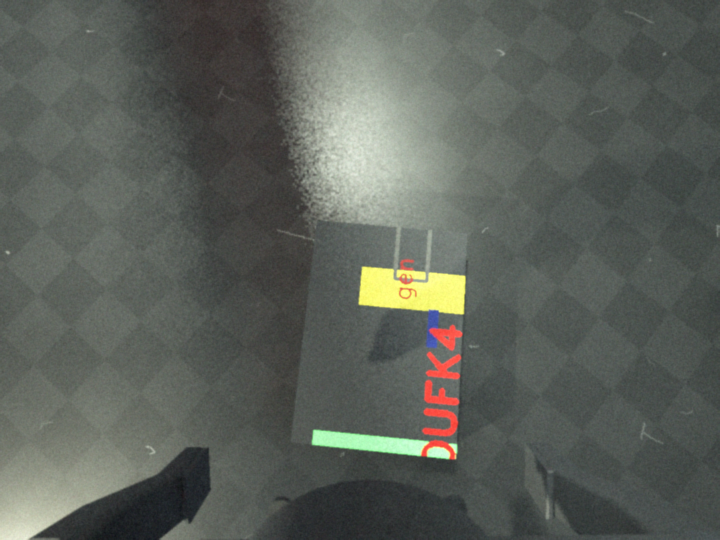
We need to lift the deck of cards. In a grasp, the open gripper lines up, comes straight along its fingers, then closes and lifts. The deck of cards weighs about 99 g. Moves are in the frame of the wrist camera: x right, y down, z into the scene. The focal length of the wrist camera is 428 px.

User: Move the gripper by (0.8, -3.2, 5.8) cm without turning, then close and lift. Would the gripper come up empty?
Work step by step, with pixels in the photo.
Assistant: Open fingertips: (273, 339) and (493, 335)
Their height above the table: 0.8 cm
Way in: clear.
The fingers overlap it by 1.4 cm from their tips.
Width at the pads: 6.9 cm
Once gripped, the pads press on it about 5° from head-on.
Weight: about 99 g
Center of mass: (381, 334)
The pads can hold that.
Answer: No.

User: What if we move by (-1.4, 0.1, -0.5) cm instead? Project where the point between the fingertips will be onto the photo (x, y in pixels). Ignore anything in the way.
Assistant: (322, 476)
